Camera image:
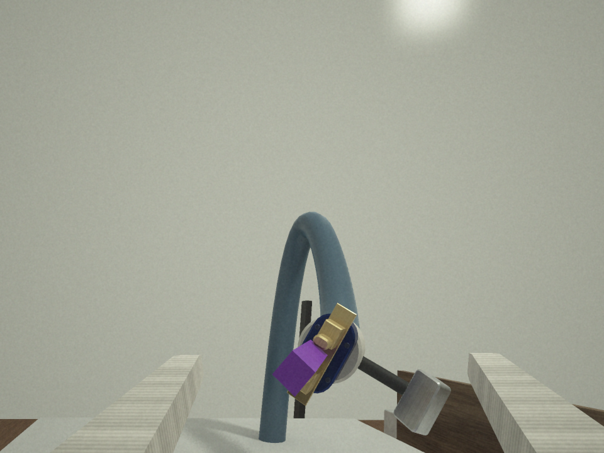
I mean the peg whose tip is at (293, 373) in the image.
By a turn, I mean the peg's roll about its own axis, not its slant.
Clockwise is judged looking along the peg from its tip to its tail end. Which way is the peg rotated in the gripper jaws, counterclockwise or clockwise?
clockwise

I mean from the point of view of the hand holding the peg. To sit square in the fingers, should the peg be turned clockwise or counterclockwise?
clockwise

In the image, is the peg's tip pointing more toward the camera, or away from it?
toward
